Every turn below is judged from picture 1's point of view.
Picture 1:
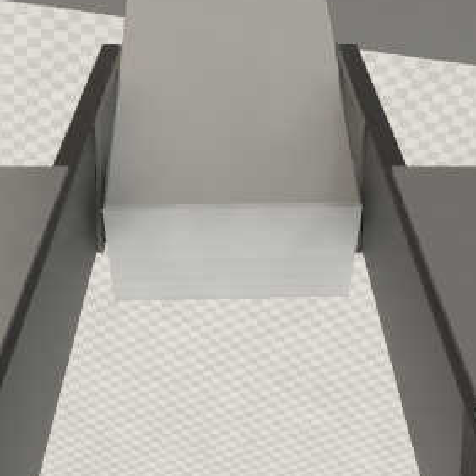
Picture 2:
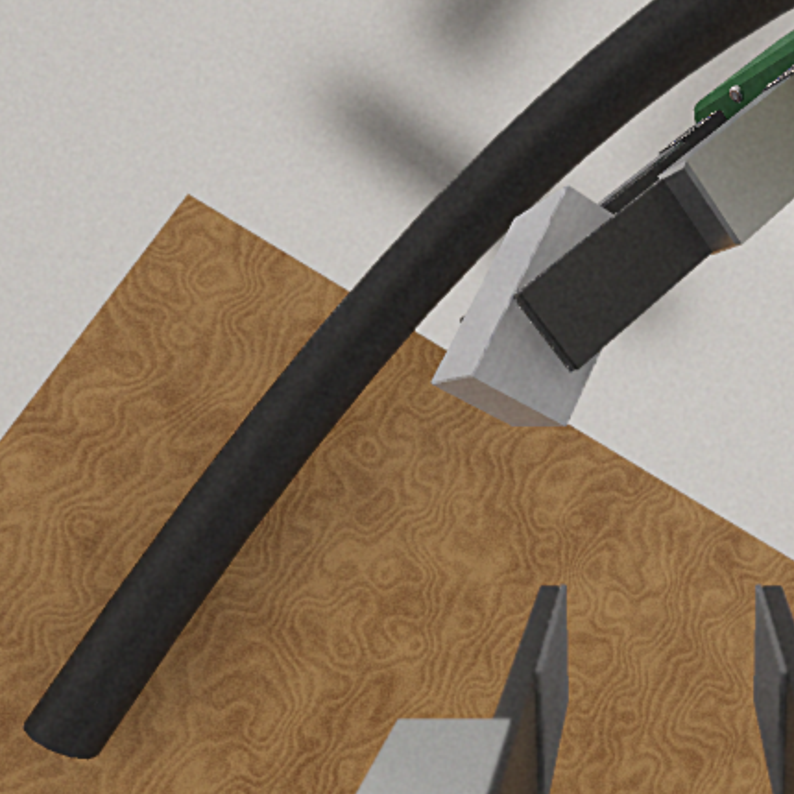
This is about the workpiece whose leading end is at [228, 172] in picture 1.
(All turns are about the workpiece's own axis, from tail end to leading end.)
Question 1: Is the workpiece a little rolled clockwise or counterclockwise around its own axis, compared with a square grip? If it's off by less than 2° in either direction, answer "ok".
ok
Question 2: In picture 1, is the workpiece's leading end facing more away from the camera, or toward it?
Away
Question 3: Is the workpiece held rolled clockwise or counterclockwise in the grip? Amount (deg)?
Counterclockwise, 1°
